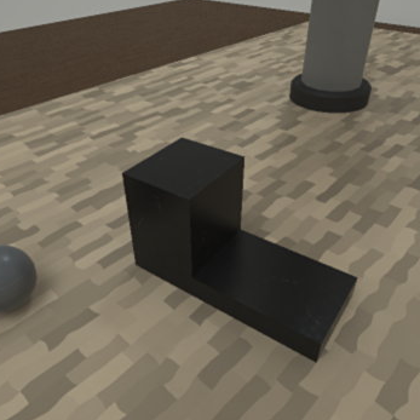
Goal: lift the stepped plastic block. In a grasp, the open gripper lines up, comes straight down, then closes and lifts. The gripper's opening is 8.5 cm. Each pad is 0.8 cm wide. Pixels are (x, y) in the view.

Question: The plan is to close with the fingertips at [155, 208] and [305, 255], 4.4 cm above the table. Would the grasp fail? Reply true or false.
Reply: true
